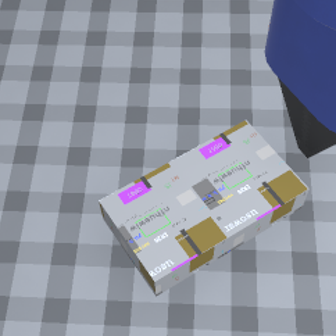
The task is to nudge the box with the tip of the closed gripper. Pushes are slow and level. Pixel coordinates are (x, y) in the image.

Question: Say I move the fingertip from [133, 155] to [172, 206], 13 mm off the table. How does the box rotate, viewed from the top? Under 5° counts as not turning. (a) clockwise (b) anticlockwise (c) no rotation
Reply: b

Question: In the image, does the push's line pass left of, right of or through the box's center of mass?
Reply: Left of it

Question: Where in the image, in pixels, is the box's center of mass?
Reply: [203, 204]
